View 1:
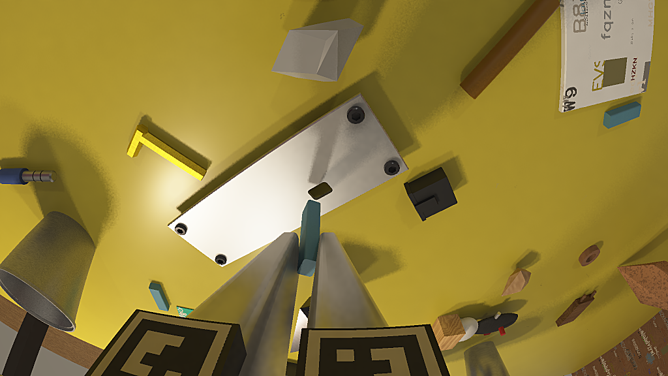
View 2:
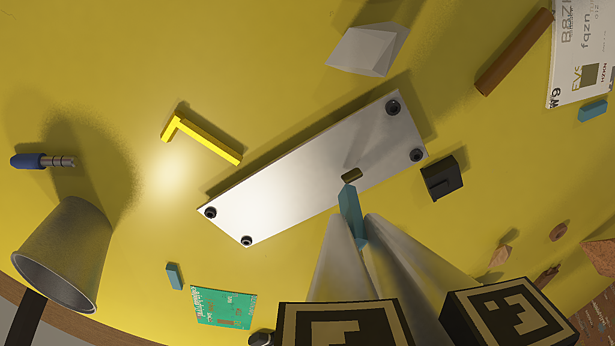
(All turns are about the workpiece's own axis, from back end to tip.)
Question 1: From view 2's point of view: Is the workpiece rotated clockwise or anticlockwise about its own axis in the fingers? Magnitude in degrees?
22.9 deg clockwise
